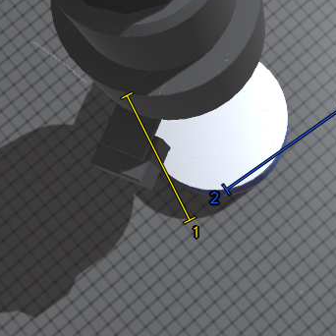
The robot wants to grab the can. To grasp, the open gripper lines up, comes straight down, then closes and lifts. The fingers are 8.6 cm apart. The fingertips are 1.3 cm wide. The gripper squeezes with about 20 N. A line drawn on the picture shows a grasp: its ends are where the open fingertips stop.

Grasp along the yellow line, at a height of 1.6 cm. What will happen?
A finger catches its edge, and pushes it aside.
